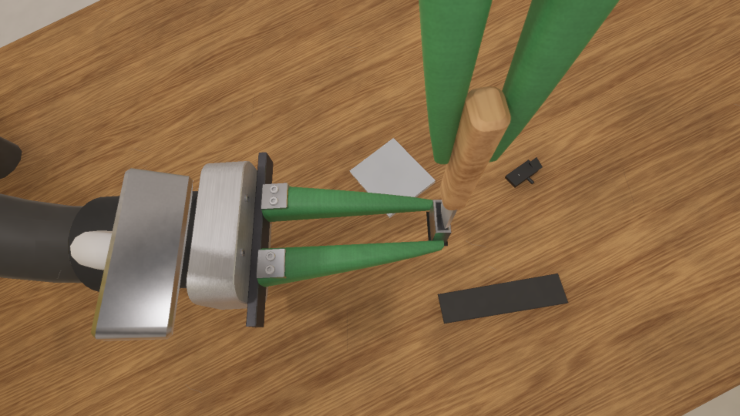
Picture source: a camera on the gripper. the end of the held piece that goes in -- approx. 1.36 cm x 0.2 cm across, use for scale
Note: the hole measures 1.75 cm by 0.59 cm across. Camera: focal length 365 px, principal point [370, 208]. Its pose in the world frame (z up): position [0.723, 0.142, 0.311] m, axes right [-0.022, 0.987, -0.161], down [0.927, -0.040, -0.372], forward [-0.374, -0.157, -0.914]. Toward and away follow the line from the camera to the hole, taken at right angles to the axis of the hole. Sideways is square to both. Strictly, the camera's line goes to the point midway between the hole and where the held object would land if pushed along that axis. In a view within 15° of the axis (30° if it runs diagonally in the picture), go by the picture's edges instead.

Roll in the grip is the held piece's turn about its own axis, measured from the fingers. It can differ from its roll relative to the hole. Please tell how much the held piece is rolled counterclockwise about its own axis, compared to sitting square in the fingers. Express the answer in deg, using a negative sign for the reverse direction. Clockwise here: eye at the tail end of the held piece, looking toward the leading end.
6
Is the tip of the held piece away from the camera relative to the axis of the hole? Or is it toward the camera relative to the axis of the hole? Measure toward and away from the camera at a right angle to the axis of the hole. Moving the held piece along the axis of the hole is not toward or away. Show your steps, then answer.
Leading end at [443, 219], hole at [442, 215]
Gap along the axis ≈ 0.7 mm
Pushed straight in, it lands at [443, 219]
Its miss has a component of 3.6 px toward the camera
Scale that way ≈ 1.58 px/mm
Offset = 3.6 / 1.58 = 2.3 mm
Answer: Toward
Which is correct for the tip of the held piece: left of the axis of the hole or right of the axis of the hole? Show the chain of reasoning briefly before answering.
Leading end at [443, 219], hole at [442, 215]
Gap along the axis ≈ 0.7 mm
Pushed straight in, it lands at [443, 219]
Its miss has a component of 2.7 px right
Scale that way ≈ 1.72 px/mm
Offset = 2.7 / 1.72 = 1.6 mm
Answer: Right
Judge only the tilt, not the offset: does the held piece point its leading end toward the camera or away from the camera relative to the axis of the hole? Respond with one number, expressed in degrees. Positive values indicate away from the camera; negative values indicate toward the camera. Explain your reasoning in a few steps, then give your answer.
Leading end at [443, 219]
50 mm back along its center line: [455, 188]
If it were straight, that would be at [458, 184]
The difference has a component of 4.5 px toward the camera
At about 1.97 px/mm, that's 4.5 / 1.97 = 2.3 mm
Its tail end leans asin(2.3 / 50) = 3° that way, so its leading end points away from the camera
Answer: 3
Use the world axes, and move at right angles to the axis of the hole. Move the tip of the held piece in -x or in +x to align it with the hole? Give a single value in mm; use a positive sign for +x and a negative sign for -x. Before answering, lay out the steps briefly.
Move right ≈ -1.6 mm, along [0.40, 0.91, -0.11]
Move away from the camera ≈ 2.3 mm, along [-0.92, 0.40, -0.02]
x: -1.6 × 0.4 + 2.3 × -0.92 = -2.8 mm
Answer: -2.8
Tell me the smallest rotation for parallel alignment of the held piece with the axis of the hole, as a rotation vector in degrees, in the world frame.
[-1, -2, 0]
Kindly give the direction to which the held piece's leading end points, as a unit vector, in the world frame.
[-0.07, -0.08, -0.99]
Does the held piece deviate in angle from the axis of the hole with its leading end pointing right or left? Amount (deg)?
0°
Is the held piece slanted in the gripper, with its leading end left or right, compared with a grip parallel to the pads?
Right
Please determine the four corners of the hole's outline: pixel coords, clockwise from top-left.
[436, 202], [445, 201], [448, 229], [438, 229]
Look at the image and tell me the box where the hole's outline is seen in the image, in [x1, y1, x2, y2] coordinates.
[436, 201, 448, 229]
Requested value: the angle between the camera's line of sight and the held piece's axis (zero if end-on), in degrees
18°
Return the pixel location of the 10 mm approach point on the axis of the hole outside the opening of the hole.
[444, 209]
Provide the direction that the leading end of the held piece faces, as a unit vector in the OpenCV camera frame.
[0.08, 0.31, 0.95]
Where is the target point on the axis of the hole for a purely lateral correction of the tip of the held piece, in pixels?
[442, 215]
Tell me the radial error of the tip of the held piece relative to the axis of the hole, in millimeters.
2.8 mm
